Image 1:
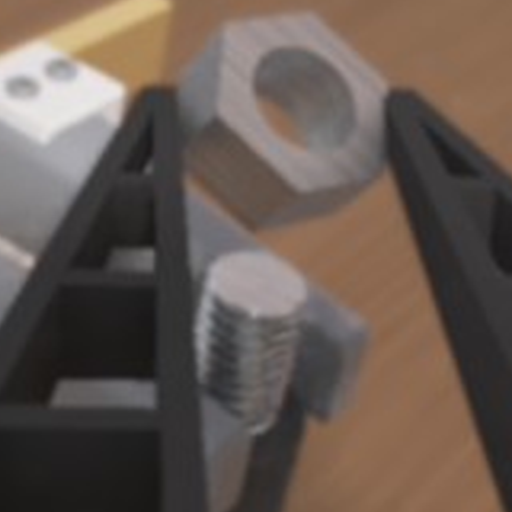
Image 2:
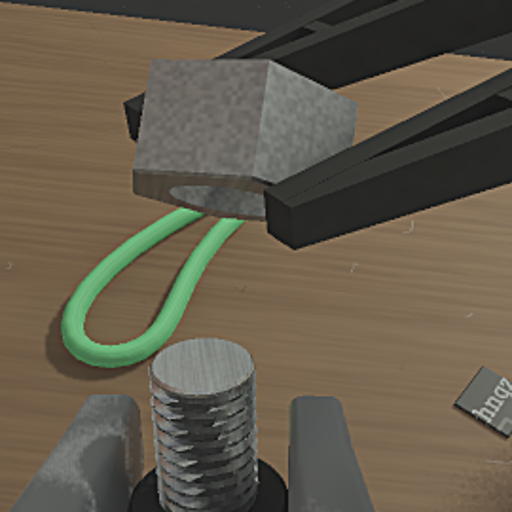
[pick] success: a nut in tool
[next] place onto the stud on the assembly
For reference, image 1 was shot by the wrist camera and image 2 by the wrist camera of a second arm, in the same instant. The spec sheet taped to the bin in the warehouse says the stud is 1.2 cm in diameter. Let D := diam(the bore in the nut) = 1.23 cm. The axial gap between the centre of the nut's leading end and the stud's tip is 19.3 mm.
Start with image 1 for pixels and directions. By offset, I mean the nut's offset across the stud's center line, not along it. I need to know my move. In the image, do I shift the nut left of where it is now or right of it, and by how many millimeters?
Right of it, 3.7 mm
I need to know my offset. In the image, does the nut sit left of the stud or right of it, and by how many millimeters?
Left of it, 3.7 mm
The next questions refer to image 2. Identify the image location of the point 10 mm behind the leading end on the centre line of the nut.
(247, 102)
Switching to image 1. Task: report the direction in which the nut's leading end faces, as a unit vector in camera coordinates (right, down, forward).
[-0.41, 0.44, 0.80]
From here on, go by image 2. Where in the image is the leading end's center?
(232, 202)
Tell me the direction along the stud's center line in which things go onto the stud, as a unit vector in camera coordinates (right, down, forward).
[0.00, 0.91, 0.40]
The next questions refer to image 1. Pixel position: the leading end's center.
(256, 144)
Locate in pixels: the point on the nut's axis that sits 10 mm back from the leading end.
(304, 99)
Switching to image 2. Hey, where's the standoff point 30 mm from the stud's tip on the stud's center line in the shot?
(187, 85)
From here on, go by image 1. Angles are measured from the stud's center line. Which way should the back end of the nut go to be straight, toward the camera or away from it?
Away from the camera, by 22°.
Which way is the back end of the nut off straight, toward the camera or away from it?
Toward the camera, by 22°.
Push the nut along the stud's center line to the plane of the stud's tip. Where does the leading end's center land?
(223, 287)
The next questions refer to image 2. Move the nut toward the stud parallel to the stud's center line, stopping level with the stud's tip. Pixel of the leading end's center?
(237, 373)
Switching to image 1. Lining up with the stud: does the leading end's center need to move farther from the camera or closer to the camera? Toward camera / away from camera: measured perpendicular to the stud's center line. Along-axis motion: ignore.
Farther
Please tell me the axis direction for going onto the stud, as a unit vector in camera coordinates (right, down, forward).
[-0.14, 0.83, 0.54]
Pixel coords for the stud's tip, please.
(258, 281)
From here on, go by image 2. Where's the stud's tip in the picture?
(202, 362)
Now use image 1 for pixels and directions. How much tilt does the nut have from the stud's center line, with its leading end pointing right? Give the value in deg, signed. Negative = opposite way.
-22
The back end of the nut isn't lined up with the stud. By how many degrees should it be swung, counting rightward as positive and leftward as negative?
-22°
